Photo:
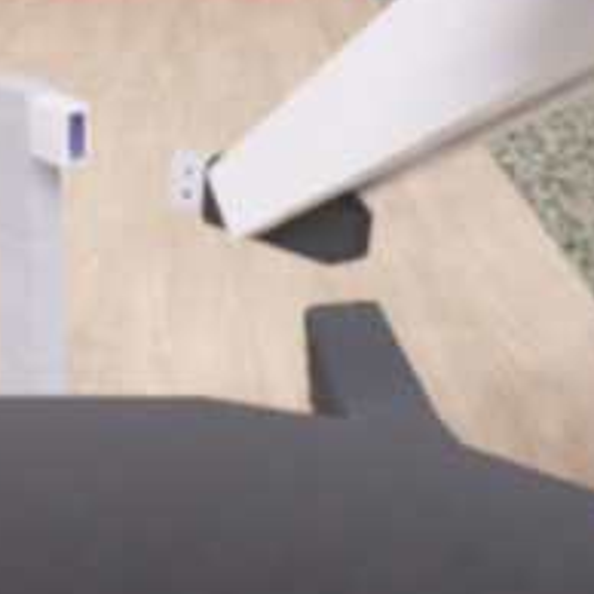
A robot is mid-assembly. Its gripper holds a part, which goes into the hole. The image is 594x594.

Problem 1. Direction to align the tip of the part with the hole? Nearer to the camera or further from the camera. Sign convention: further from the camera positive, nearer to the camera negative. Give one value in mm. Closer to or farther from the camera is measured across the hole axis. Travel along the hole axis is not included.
4.1

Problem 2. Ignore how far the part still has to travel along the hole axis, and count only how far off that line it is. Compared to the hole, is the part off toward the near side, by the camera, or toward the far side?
Toward the near side, 4.1 mm.

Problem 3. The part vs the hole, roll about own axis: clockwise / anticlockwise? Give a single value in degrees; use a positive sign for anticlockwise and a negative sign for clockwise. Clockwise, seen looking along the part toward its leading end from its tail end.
-6

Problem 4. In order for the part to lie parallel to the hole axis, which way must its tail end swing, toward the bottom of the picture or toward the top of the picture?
down

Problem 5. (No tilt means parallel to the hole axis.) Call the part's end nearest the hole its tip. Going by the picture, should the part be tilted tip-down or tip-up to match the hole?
tip-up

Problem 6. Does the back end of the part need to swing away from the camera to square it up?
No

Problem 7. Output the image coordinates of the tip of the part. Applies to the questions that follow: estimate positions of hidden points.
[177, 176]

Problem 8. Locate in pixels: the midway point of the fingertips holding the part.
[252, 203]

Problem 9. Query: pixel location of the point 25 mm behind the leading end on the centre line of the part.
[259, 202]

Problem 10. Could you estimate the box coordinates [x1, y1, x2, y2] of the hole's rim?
[68, 111, 85, 162]

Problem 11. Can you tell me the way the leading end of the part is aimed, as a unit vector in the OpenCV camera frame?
[-0.70, -0.22, 0.68]

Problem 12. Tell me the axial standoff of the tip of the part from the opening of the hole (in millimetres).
44.8 mm

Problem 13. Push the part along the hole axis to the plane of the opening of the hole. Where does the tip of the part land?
[64, 132]

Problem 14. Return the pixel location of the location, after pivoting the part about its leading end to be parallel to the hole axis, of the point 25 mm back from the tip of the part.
[251, 204]

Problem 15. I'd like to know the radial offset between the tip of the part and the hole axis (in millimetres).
4.1 mm
